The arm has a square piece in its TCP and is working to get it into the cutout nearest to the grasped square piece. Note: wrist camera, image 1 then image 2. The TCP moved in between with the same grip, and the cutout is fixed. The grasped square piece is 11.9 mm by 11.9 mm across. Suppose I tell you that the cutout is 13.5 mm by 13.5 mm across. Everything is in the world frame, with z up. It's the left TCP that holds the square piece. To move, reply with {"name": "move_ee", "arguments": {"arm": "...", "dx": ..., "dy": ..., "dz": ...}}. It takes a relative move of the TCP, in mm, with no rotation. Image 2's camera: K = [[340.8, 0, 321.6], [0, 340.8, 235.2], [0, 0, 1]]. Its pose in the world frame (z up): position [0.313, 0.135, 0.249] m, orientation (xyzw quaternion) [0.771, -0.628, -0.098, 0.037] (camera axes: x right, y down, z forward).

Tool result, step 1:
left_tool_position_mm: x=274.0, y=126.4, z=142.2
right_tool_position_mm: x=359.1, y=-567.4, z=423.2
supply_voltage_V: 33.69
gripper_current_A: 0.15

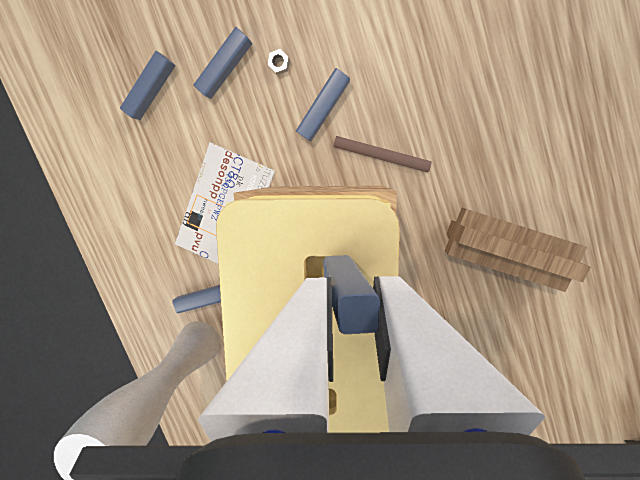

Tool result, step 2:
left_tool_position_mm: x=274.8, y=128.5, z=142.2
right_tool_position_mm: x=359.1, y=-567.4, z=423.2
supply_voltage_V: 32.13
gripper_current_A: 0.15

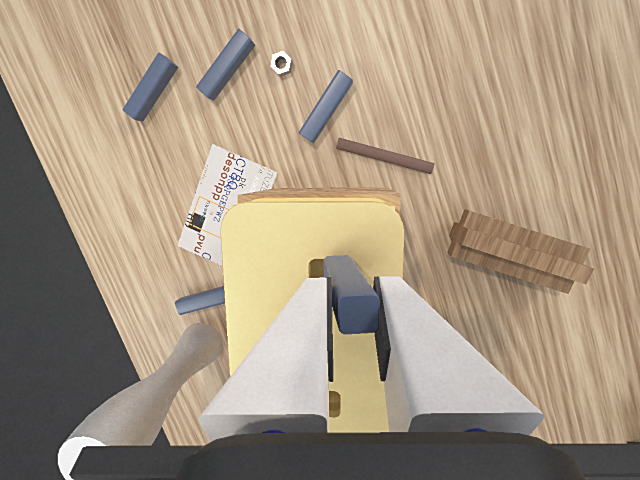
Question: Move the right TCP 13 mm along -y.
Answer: {"name": "move_ee", "arguments": {"arm": "right", "dx": 0.0, "dy": -13.0, "dz": 0.0}}
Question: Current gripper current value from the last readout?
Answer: 0.15 A
